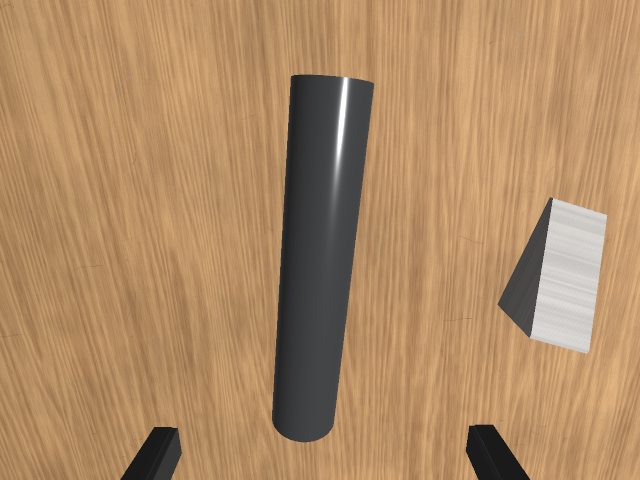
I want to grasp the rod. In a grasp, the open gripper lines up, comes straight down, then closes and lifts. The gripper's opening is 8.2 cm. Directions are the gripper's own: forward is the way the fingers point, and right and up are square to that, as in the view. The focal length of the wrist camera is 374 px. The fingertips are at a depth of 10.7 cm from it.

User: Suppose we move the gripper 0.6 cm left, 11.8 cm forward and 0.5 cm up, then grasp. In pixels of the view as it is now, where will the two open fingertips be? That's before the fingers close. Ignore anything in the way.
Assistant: [241, 268] and [381, 267]

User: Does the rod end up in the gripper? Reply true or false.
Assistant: true
